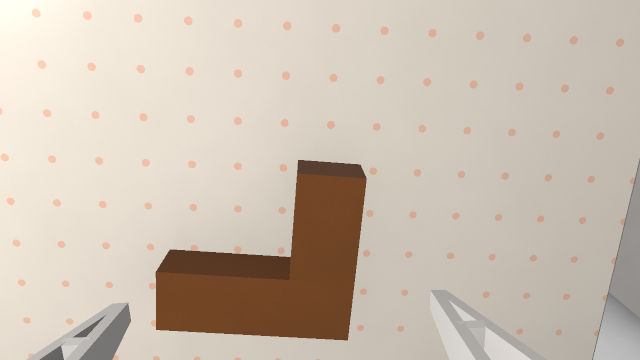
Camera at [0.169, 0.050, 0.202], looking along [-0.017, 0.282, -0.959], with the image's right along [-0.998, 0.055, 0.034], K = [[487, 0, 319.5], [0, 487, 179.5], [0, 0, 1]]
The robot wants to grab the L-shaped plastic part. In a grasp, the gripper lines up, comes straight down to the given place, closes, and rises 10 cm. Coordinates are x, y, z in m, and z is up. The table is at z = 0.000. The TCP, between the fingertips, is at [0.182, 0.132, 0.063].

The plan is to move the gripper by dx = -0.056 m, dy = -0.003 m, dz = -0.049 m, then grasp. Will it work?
No

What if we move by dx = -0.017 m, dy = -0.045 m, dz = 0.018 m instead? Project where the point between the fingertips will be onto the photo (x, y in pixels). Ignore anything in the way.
[331, 183]

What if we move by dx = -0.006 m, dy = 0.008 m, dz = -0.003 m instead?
[300, 321]

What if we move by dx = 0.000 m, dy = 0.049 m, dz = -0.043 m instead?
[294, 352]
